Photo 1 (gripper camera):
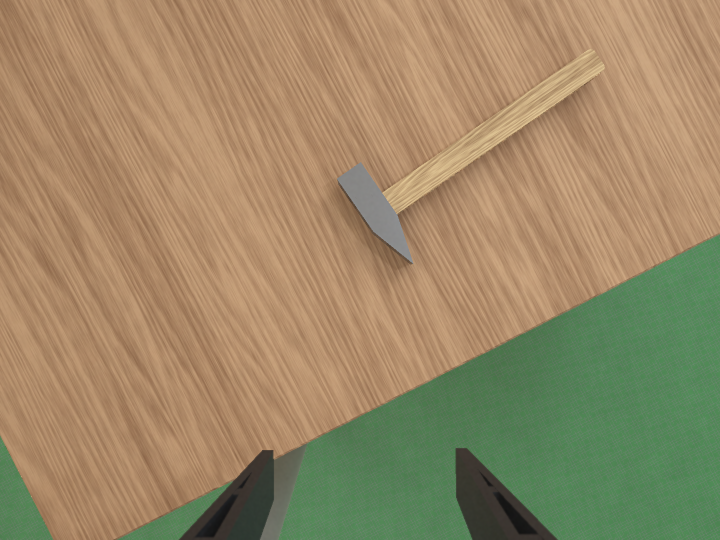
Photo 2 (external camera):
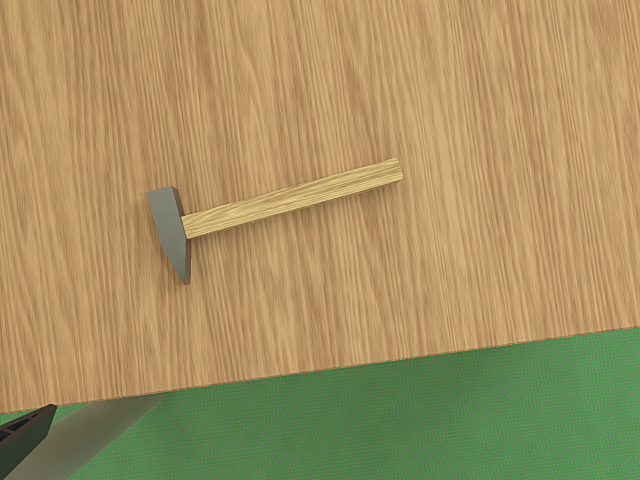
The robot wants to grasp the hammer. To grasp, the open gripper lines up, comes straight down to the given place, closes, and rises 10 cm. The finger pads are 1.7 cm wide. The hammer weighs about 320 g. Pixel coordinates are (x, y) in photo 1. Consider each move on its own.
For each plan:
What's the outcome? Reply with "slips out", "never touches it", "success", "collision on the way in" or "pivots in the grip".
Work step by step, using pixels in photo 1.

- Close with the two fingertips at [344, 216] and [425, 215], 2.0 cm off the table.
Way in: clear.
The fingers overlap it by 0.3 cm from their tips.
Width at the pads: 3.4 cm
Once gripped, the pads press on it head-on.
Weight: about 320 g
Center of mass: [389, 200], 1.6 cm horizontally from the middle of where it's gripped
The pads can hold that.
Answer: success

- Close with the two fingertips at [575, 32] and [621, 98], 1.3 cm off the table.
Way in: clear.
The fingers overlap it by 0.4 cm from their tips.
Width at the pads: 2.0 cm
Once gripped, the pads press on it head-on.
Weight: about 320 g
Center of mass: [389, 200], 19.4 cm horizontally from the middle of where it's gripped
That's more twist than the pads can resist.
Answer: pivots in the grip

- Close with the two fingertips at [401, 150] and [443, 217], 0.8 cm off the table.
Way in: clear.
The fingers overlap it by 0.9 cm from their tips.
Width at the pads: 2.0 cm
Once gripped, the pads press on it head-on.
Weight: about 320 g
Center of mass: [389, 200], 2.9 cm horizontally from the middle of where it's gripped
The pads can hold that.
Answer: success

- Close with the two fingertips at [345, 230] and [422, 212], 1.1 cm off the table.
Way in: clear.
The fingers overlap it by 1.2 cm from their tips.
Width at the pads: 3.7 cm
Once gripped, the pads press on it about 10° from head-on.
Weight: about 320 g
Center of mass: [389, 200], 1.6 cm horizontally from the middle of where it's gripped
The pads can hold that.
Answer: success

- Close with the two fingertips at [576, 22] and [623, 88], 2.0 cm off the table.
Way in: clear.
Between the pads: nothing. They close 0.3 cm short of it.
Answer: never touches it
